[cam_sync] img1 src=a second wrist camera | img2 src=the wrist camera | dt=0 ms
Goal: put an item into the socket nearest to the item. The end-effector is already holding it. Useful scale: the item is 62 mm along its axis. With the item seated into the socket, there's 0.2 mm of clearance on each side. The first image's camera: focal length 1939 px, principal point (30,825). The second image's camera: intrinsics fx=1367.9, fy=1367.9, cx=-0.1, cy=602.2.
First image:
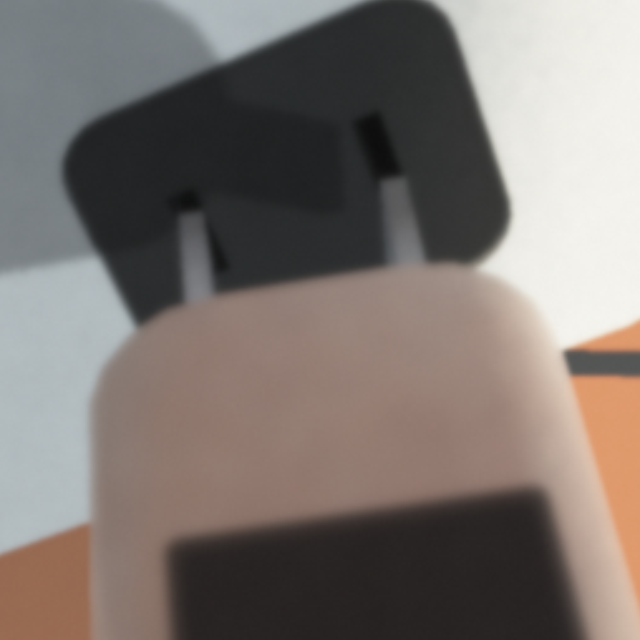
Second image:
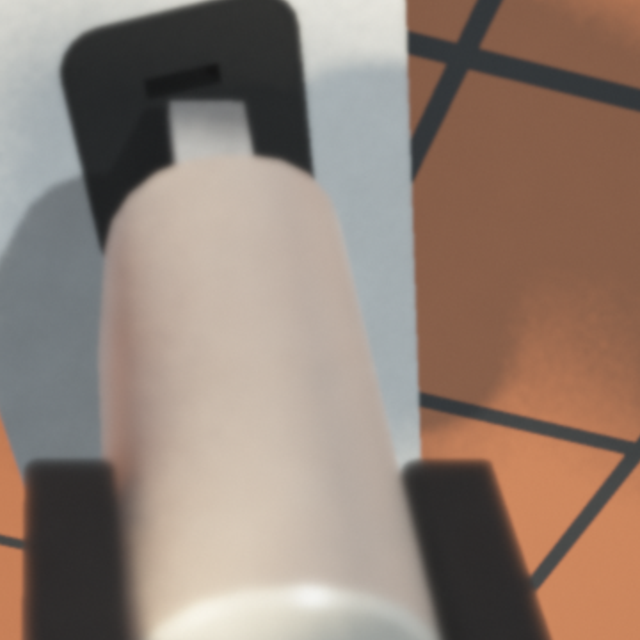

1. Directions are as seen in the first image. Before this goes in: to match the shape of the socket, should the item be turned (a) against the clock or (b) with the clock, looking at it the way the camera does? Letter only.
a
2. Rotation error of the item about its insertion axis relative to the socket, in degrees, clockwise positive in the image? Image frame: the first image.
+14
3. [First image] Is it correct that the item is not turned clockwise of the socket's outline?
No
